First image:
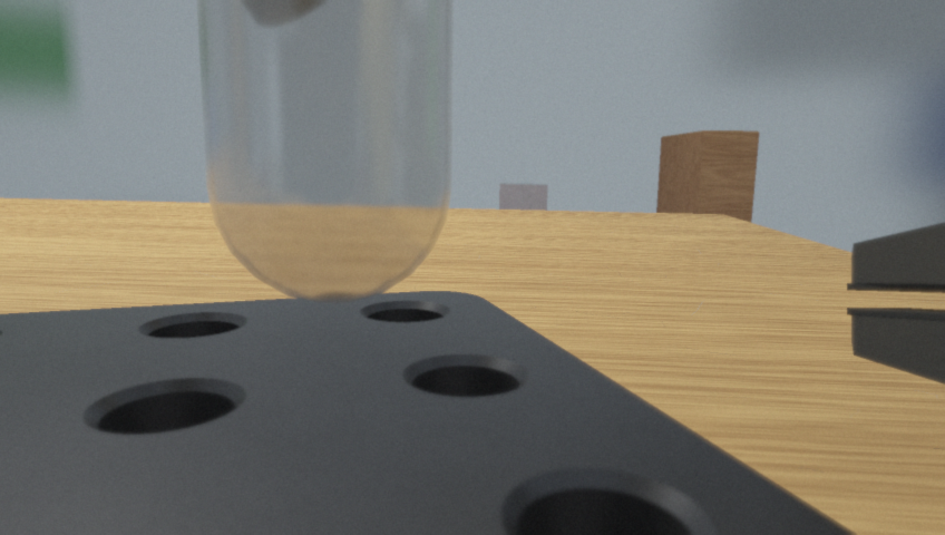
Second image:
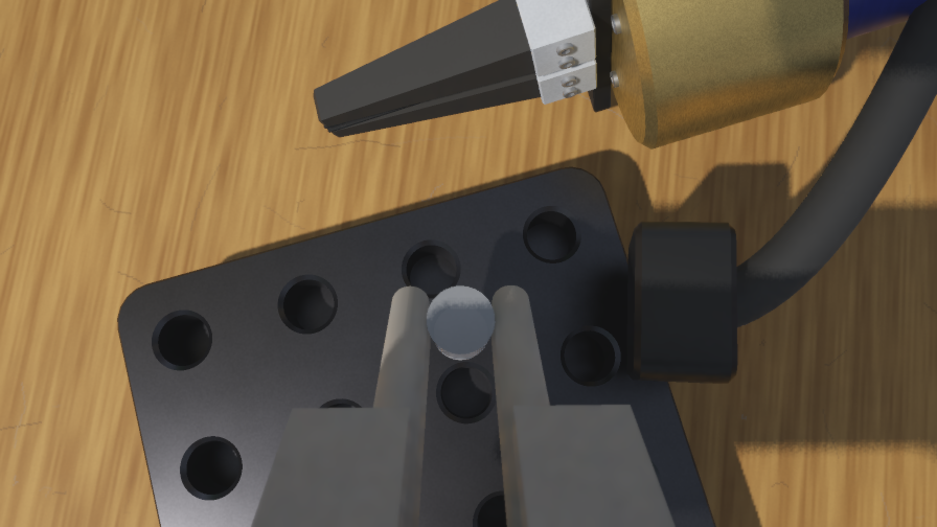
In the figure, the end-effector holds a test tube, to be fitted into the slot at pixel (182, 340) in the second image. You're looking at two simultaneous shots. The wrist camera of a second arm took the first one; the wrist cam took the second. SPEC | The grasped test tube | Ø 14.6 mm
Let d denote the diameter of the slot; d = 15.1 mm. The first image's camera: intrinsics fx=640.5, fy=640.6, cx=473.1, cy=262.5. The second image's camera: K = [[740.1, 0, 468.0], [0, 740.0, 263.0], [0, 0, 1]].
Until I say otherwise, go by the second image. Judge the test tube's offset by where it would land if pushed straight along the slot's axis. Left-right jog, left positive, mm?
82.1 mm

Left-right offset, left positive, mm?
-82.1 mm

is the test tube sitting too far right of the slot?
yes
